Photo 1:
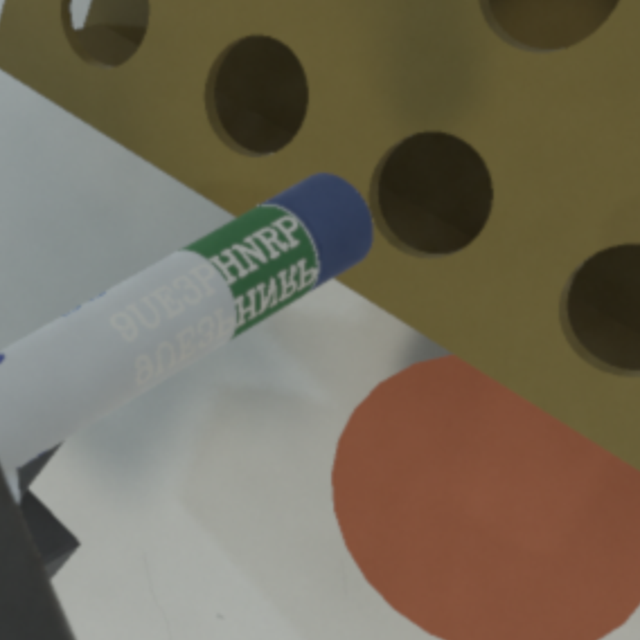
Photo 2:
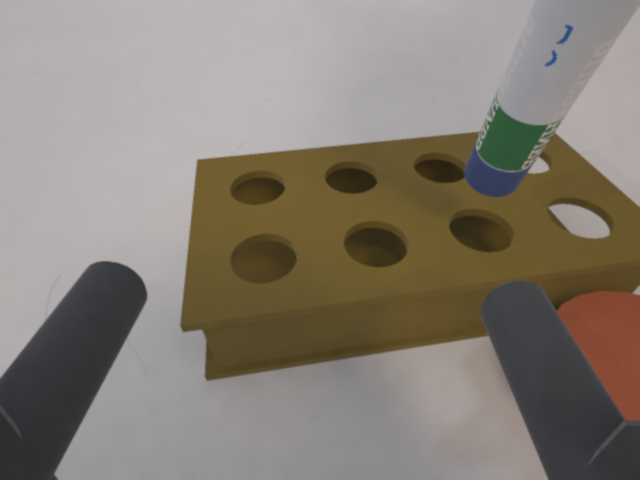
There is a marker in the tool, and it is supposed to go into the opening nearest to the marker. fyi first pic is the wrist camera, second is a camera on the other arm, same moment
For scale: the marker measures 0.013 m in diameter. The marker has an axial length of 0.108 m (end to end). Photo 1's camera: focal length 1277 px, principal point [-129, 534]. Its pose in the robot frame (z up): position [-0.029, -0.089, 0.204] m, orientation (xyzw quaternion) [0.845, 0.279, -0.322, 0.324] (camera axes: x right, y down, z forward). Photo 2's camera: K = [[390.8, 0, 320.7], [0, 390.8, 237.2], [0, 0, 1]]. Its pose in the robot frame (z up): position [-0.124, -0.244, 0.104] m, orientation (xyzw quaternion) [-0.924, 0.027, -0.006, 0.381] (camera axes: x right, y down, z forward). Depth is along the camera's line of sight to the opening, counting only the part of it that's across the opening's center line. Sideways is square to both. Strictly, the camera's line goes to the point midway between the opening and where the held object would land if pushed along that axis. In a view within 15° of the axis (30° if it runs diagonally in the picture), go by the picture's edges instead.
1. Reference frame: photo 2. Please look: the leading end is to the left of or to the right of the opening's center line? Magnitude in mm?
left, 2 mm
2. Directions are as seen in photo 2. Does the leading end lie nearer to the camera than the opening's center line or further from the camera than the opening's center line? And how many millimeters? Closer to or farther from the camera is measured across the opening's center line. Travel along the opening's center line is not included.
nearer, 2 mm
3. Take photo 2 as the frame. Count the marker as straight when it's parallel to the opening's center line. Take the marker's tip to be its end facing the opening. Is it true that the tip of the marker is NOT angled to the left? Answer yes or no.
no
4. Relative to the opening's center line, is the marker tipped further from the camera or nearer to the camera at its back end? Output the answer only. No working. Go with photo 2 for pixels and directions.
nearer
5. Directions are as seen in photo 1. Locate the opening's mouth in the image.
[428, 196]
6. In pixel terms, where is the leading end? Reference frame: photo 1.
[338, 217]
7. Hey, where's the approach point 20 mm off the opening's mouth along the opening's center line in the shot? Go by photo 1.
[355, 229]
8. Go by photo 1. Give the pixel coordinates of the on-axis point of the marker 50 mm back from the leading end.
[42, 390]
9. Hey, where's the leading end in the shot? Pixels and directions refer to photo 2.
[490, 176]
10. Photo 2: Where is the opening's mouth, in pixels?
[481, 229]
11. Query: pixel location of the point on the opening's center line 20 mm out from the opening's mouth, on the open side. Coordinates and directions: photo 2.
[504, 170]
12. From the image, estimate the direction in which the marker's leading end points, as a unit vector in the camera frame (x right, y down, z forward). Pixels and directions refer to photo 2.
[0.07, 0.45, 0.89]
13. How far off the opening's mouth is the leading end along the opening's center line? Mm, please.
19 mm
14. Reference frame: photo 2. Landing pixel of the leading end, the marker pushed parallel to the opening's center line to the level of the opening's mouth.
[470, 231]
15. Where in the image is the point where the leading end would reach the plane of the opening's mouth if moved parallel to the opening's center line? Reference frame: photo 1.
[406, 187]
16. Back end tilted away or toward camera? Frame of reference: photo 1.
away
